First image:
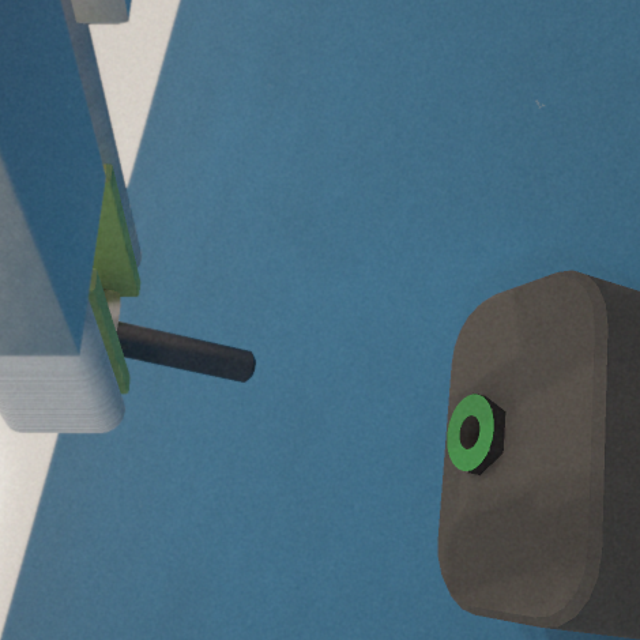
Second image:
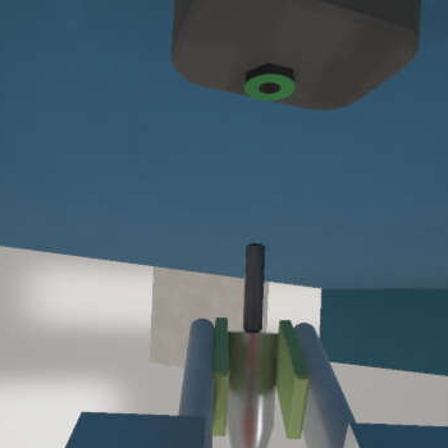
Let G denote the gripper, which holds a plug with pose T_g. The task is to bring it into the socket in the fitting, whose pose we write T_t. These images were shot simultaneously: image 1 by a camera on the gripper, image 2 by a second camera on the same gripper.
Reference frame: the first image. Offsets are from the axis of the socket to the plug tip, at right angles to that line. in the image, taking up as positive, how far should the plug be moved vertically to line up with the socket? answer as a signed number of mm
-2 mm
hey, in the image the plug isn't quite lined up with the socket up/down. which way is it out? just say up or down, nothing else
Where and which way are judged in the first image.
up
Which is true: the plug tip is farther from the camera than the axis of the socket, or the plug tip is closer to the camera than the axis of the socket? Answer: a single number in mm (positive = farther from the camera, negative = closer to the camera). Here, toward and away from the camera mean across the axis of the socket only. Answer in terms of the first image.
0
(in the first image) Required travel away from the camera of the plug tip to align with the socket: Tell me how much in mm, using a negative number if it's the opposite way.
0
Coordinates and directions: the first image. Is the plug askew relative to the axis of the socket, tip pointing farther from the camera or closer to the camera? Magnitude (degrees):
0 deg
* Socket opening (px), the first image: x=469, y=432
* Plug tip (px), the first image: x=251, y=367
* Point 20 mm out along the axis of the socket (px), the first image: x=340, y=404
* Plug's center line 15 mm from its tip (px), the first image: x=132, y=341
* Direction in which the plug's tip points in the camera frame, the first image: [0.91, 0.22, 0.35]
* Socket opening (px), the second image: x=269, y=88
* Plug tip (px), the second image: x=255, y=244
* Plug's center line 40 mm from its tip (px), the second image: x=247, y=439
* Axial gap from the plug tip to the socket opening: 33 mm
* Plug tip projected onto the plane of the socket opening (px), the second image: x=262, y=84
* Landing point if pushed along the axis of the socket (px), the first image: x=474, y=417
